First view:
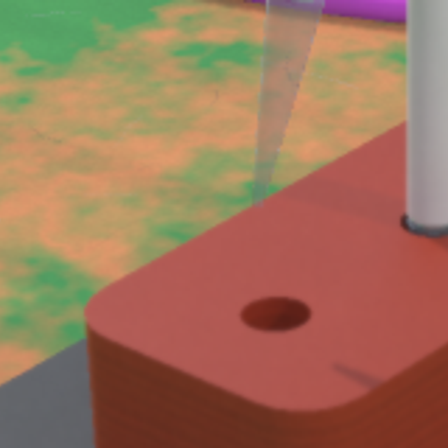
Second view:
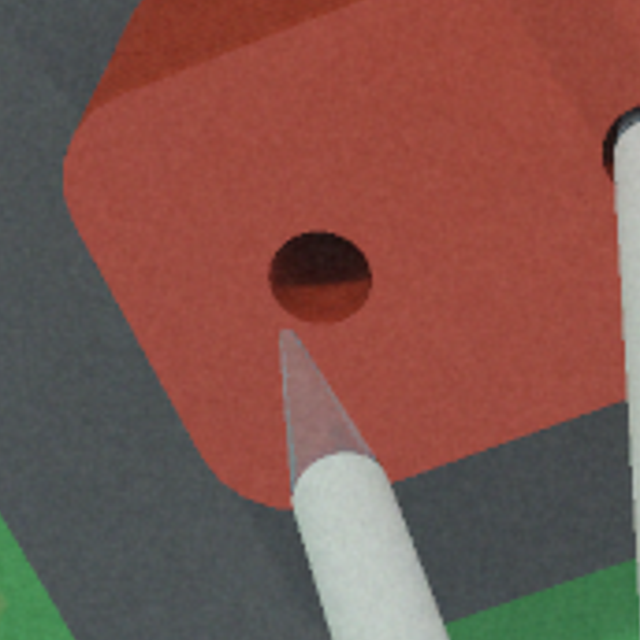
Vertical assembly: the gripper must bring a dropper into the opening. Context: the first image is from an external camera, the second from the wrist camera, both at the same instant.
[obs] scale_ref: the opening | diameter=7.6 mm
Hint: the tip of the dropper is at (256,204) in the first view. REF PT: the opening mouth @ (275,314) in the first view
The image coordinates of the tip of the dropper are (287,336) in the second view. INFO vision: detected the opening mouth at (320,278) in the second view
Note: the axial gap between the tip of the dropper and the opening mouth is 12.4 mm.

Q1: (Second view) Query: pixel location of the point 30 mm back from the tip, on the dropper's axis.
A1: (361,555)

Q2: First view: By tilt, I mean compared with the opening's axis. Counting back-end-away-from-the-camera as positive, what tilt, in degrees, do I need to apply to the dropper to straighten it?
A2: -6.8 degrees

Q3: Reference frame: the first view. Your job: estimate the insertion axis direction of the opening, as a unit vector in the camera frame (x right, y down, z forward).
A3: [0.05, 0.78, 0.63]

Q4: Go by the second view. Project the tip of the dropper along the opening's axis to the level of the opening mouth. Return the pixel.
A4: (304,260)

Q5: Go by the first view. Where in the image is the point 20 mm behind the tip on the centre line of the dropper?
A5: (292,15)

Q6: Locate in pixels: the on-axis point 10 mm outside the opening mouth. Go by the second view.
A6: (307,339)

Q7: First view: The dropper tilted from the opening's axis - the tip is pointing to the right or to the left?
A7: left

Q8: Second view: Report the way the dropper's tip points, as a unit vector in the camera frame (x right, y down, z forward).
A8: [-0.24, -0.41, 0.88]

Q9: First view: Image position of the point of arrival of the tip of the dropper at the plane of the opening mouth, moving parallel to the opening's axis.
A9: (260,311)

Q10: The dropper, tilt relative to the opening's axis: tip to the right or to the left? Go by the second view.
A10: left

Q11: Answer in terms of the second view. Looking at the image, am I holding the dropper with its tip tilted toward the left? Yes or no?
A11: Yes

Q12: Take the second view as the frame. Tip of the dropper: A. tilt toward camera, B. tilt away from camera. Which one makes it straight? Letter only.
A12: A

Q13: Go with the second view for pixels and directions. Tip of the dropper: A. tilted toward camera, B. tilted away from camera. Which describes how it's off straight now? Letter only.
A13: B
